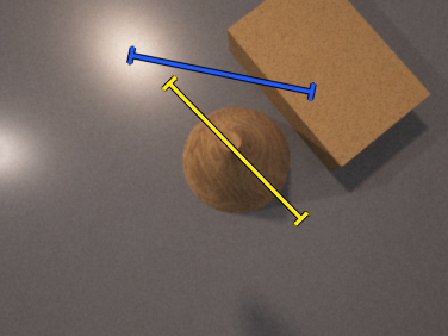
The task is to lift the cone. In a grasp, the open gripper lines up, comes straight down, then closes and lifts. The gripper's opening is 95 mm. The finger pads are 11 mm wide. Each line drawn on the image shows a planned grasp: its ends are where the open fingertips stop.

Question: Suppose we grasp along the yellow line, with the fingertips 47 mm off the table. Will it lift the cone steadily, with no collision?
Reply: Yes.
